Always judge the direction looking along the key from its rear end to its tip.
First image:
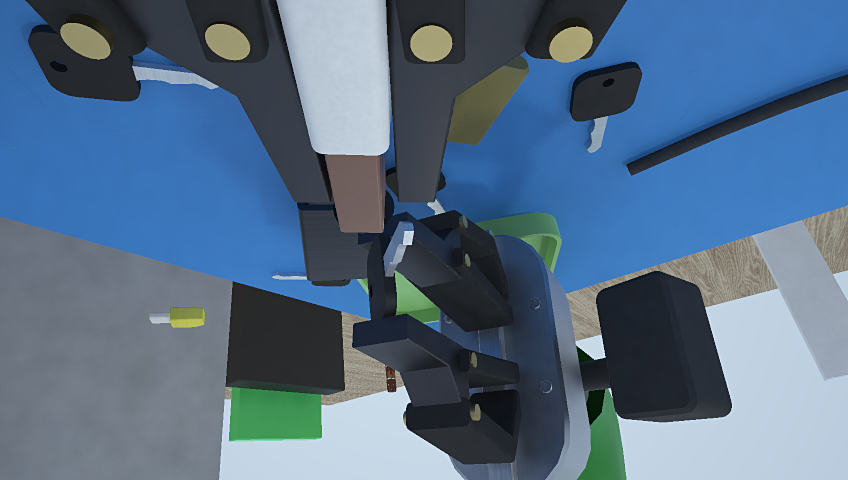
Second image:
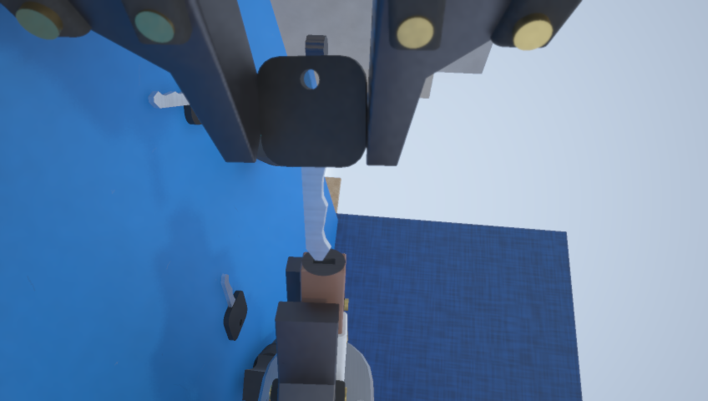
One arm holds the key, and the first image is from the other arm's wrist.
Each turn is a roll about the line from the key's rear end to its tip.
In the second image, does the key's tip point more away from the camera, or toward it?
away
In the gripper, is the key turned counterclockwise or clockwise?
clockwise
